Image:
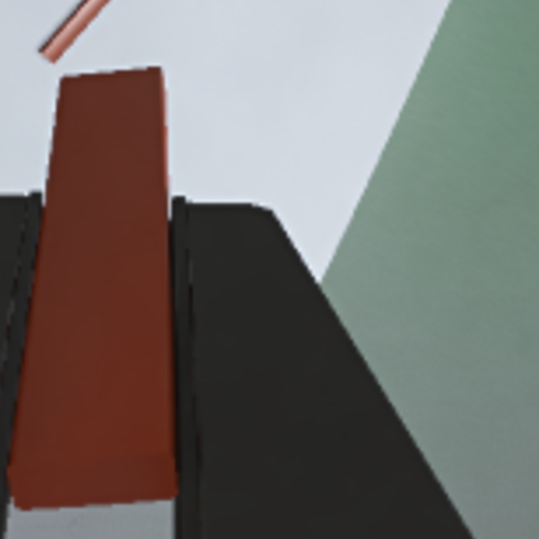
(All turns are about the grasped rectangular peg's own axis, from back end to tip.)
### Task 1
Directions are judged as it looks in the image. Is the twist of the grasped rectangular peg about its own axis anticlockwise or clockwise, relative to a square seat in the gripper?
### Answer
Anticlockwise
